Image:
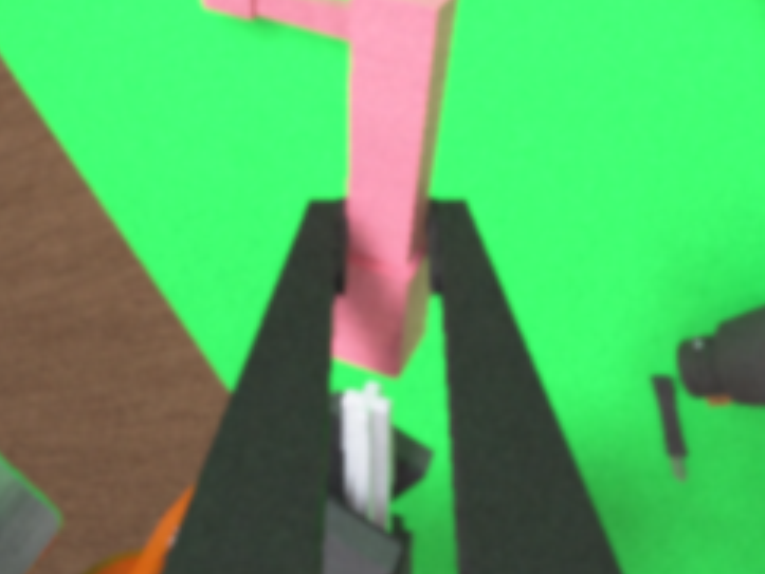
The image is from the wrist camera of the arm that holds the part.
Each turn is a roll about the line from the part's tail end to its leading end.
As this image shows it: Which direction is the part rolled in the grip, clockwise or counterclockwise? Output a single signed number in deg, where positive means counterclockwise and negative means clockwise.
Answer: -24
